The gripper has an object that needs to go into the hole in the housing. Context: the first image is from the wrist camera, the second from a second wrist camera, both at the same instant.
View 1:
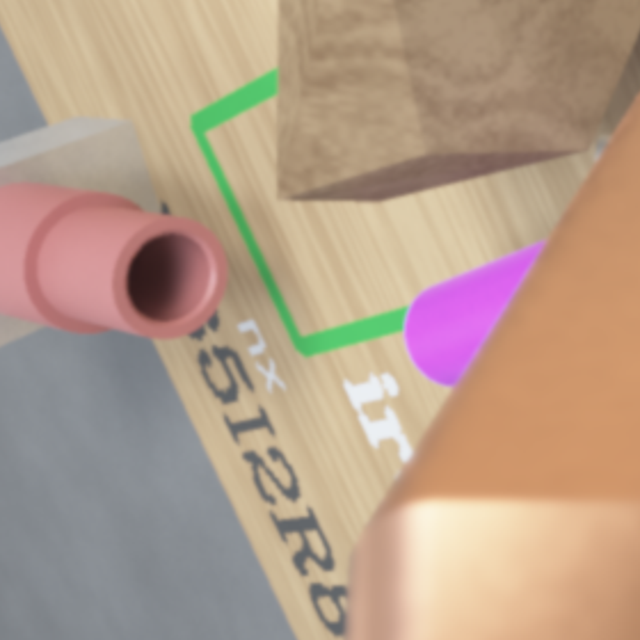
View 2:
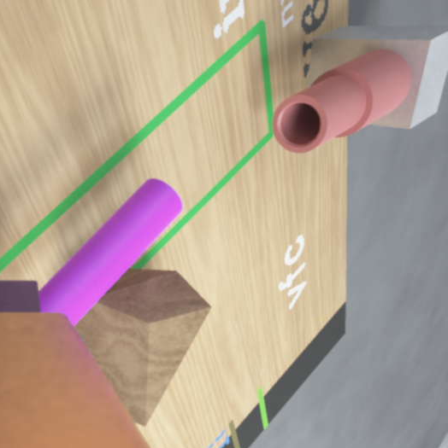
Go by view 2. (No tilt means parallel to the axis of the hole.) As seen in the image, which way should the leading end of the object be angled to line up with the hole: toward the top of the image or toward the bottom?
bottom

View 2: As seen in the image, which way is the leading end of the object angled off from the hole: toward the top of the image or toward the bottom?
top

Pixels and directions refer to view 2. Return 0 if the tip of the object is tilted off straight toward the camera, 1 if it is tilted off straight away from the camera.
0
